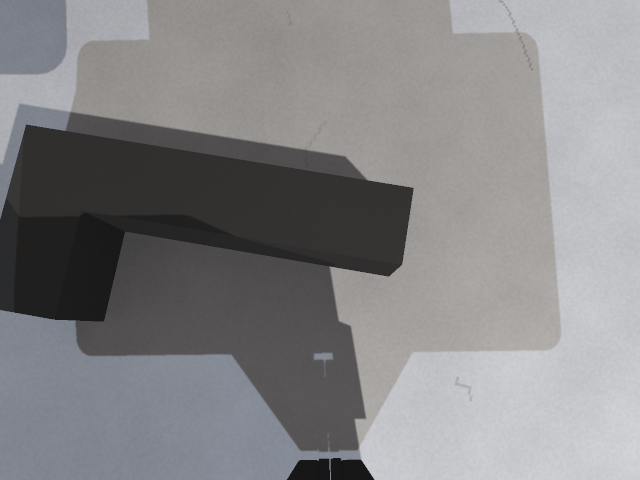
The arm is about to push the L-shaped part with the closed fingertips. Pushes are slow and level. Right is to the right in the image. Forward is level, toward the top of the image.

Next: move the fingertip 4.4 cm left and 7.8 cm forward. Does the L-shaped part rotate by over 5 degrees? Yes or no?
Yes
